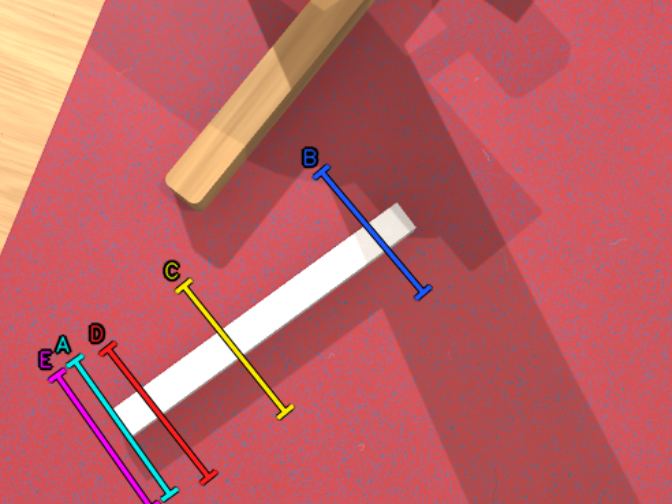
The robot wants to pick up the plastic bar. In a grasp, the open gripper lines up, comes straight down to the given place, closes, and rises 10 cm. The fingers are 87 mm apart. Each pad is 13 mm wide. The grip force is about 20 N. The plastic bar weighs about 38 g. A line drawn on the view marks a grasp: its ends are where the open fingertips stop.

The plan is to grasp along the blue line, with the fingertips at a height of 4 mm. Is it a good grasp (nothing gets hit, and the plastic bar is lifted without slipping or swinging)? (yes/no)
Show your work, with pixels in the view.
Open fingertips: [321, 171] and [423, 292]
Way in: clear.
The fingers overlap it by 9 mm from their tips.
Width at the pads: 16 mm
Once gripped, the pads press on it head-on.
Weight: about 38 g
Center of mass: [265, 319], 75 mm horizontally from the middle of where it's gripped
The pads can hold that.
Answer: yes
